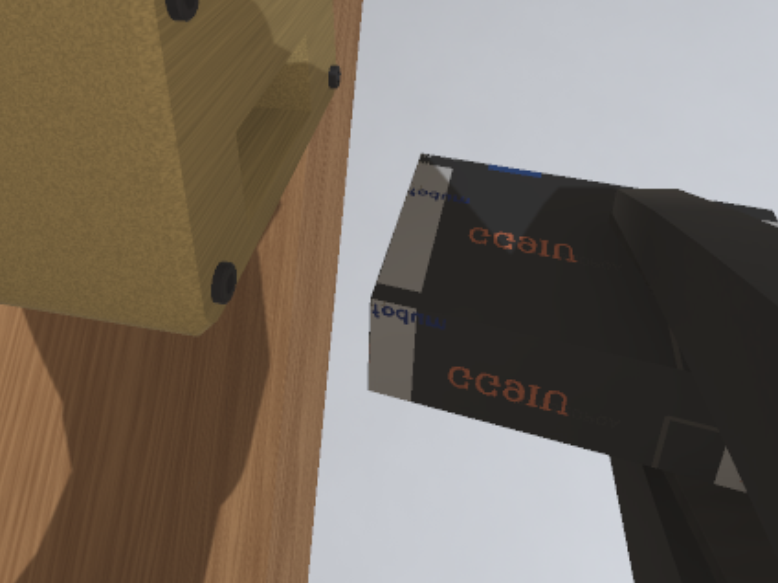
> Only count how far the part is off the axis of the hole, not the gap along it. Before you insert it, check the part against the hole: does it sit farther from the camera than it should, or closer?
Closer

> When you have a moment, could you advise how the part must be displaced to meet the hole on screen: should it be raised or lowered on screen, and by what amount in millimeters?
Raised, 15.9 mm

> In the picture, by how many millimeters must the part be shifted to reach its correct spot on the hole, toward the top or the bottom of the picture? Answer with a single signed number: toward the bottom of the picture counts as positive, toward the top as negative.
-15.9 mm

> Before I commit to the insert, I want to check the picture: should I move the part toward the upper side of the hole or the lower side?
Move it toward the upper side in the picture.

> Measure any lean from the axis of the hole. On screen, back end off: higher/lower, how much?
Lower, 4.4°

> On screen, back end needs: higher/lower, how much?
Higher, 4.4°

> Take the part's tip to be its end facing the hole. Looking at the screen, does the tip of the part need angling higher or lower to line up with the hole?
Lower
